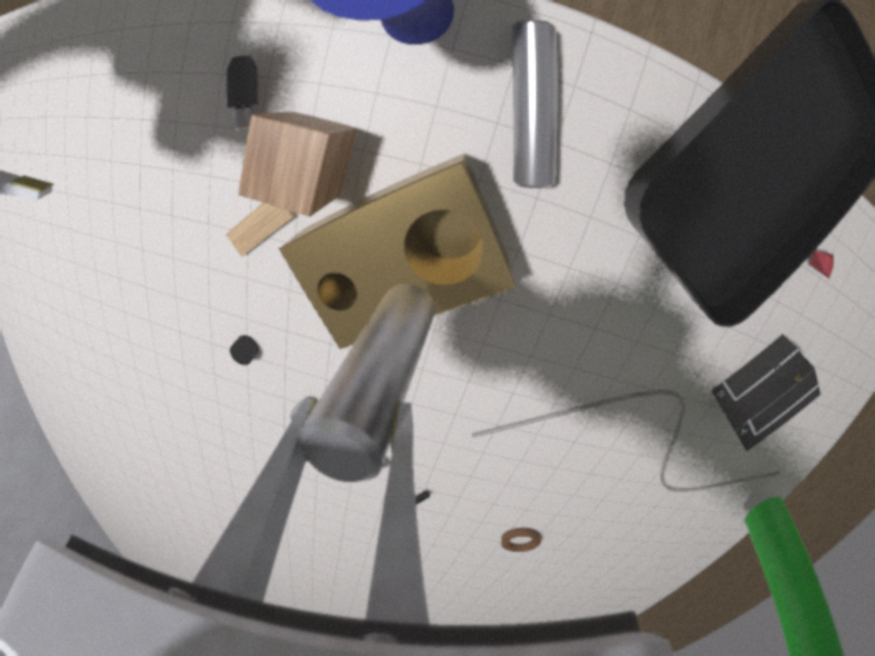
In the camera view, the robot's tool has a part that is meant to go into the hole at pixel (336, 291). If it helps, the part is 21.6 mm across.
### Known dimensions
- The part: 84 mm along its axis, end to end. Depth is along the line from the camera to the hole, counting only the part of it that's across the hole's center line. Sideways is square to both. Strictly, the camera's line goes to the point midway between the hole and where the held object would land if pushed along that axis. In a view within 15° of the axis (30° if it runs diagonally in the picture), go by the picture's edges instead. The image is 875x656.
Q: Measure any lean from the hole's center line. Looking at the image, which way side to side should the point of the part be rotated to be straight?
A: Left
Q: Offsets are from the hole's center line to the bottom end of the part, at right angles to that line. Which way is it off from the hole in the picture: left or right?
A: Right
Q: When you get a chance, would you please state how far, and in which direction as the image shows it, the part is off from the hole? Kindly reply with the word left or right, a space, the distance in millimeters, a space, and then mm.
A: right 32.3 mm
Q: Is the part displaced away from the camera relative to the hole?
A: No
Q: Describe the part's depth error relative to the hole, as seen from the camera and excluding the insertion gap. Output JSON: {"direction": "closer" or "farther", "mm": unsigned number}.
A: {"direction": "closer", "mm": 33.3}
